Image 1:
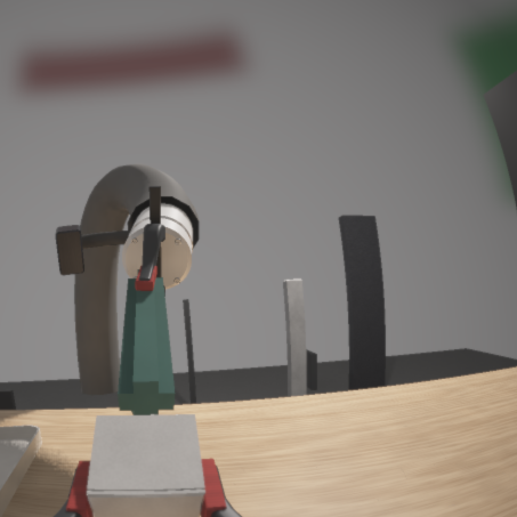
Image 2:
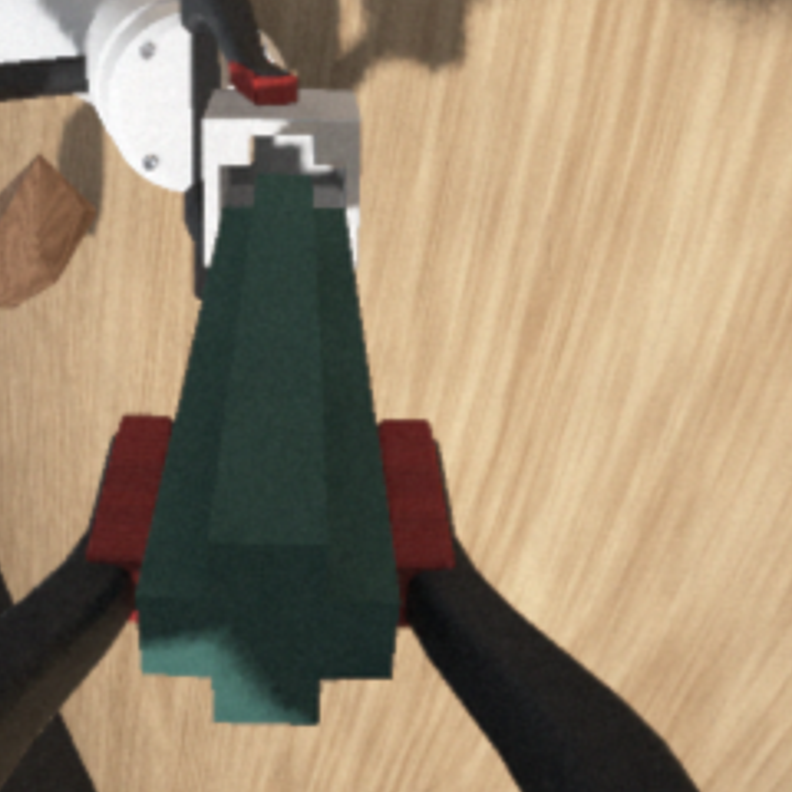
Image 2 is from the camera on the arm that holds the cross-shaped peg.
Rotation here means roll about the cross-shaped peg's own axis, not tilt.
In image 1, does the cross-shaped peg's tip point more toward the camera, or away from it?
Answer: Toward
